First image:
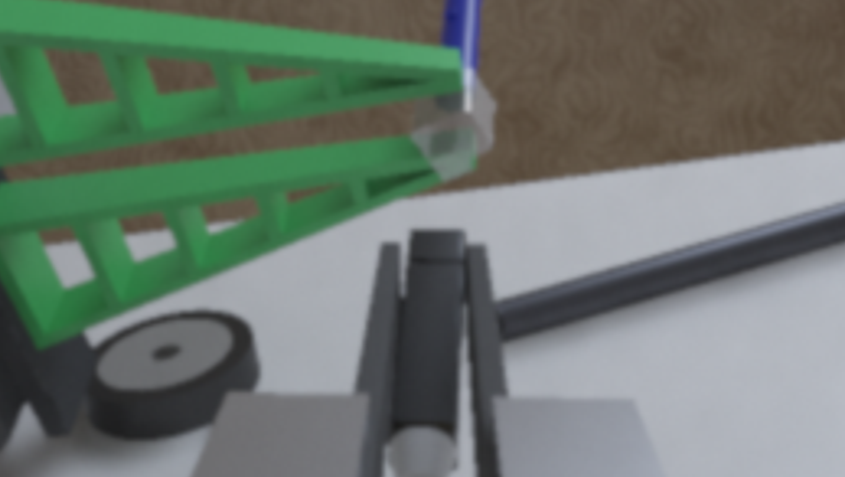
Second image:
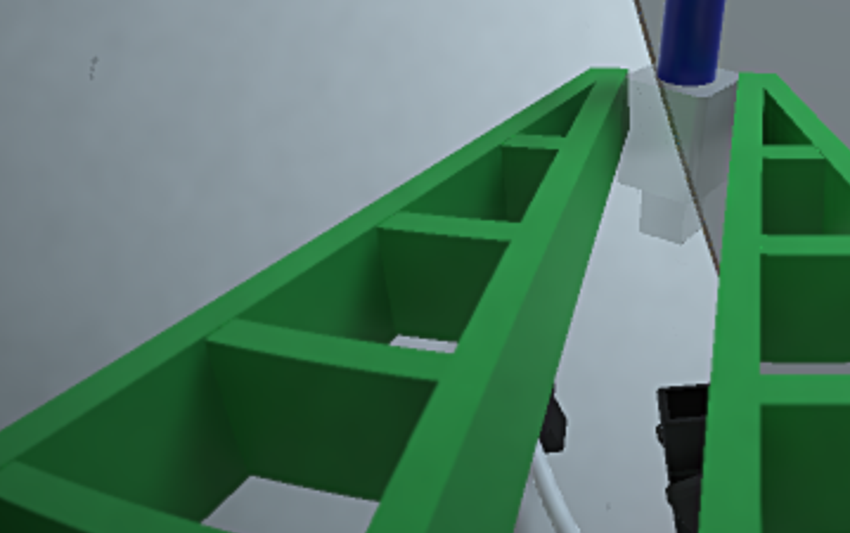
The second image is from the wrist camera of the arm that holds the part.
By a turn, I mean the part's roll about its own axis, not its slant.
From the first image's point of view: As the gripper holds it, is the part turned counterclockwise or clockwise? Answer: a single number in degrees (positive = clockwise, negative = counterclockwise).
-21
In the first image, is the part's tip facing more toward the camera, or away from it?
toward
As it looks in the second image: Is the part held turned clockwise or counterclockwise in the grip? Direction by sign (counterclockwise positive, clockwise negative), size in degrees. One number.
-21
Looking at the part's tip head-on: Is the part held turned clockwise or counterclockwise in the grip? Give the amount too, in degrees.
counterclockwise, 21°
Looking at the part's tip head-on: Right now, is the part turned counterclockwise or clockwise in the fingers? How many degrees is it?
counterclockwise, 21°
